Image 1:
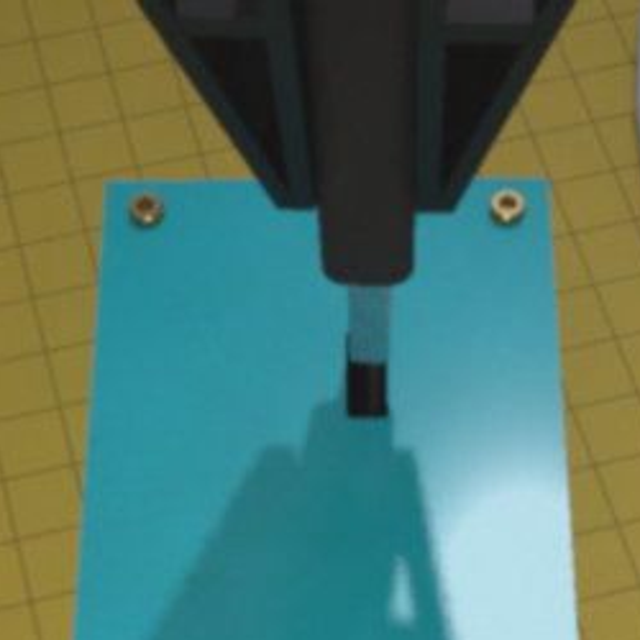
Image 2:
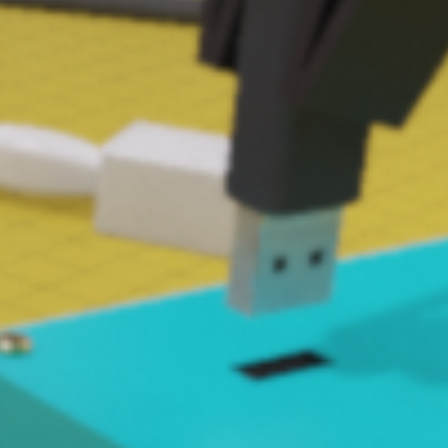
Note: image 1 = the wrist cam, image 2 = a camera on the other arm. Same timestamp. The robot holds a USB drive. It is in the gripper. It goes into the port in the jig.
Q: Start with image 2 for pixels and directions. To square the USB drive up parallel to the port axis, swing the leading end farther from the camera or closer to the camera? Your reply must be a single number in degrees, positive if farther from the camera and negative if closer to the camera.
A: 0
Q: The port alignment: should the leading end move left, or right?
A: right
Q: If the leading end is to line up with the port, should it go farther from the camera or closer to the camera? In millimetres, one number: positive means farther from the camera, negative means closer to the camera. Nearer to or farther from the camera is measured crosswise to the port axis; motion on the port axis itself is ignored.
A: 0.4
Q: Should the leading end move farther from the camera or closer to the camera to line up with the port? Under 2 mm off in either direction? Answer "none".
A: none
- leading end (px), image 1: (371, 320)
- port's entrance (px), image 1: (366, 374)
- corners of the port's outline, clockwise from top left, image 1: (345, 332), (387, 331), (388, 418), (345, 418)
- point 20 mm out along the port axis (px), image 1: (362, 240)
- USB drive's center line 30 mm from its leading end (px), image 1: (364, 80)
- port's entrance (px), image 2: (282, 365)
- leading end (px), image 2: (278, 303)
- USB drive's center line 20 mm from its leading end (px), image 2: (301, 126)
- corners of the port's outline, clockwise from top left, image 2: (225, 367), (308, 347), (339, 363), (255, 382)
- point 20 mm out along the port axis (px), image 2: (305, 192)
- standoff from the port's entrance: 7.3 mm
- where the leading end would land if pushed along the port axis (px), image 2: (270, 365)
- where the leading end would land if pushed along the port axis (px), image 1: (372, 365)
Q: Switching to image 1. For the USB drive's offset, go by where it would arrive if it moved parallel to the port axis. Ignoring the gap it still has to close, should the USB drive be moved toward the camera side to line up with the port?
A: Yes
